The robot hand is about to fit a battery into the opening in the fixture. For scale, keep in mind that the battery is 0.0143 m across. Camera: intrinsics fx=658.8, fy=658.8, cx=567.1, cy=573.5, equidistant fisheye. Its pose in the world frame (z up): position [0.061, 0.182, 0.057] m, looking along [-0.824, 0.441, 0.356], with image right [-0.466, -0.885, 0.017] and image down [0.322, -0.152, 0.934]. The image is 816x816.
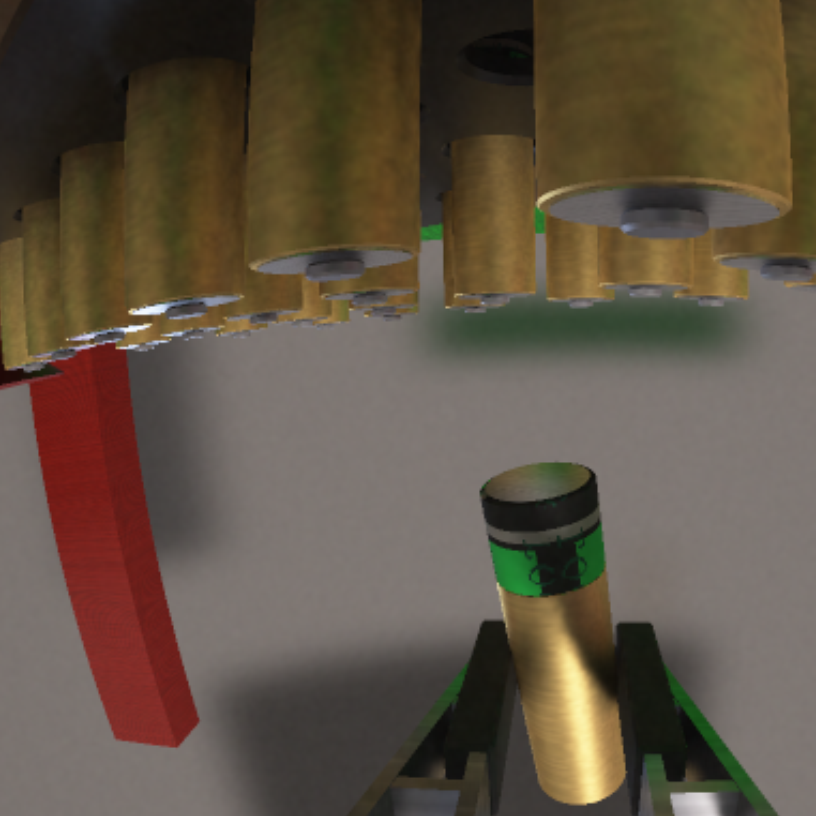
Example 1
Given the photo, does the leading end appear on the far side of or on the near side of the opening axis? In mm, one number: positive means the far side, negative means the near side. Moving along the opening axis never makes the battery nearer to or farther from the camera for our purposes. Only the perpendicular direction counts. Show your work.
Leading end at (537, 480), opening at (532, 60)
Gap along the axis ≈ 51.8 mm
Pushed straight in, it lands at (528, 62)
Its miss has a component of 1.9 px to the far side
Scale that way ≈ 3.12 px/mm
Offset = 1.9 / 3.12 = 0.6 mm
Answer: 0.6
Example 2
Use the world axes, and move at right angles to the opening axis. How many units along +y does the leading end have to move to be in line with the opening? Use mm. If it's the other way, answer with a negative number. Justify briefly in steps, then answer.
Move right ≈ 0.5 mm, along [-0.51, -0.86, 0.00]
Move to the far side ≈ -0.6 mm, along [-0.86, 0.51, 0.00]
y: 0.5 × -0.86 + -0.6 × 0.51 = -0.7 mm
Answer: -0.7
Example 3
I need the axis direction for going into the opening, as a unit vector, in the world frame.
[0.00, 0.00, -1.00]
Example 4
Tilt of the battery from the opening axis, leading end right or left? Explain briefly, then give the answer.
Leading end at (537, 480)
50 mm back along its center line: (582, 773)
If it were straight, that would be at (549, 804)
The difference has a component of 35.1 px right
At about 6.35 px/mm, that's 35.1 / 6.35 = 5.5 mm
Its tail end leans asin(5.5 / 50) = 6° that way, so its leading end points left
Answer: left
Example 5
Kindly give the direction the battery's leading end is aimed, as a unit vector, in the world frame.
[0.17, 0.03, -0.99]
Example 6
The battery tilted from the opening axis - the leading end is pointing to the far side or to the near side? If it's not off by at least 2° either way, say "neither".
near side
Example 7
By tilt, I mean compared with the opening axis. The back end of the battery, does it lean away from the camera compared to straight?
Yes
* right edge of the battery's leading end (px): (595, 472)
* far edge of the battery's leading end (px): (536, 461)
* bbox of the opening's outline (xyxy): [464, 33, 600, 83]
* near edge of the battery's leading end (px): (538, 502)
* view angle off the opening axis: 66°
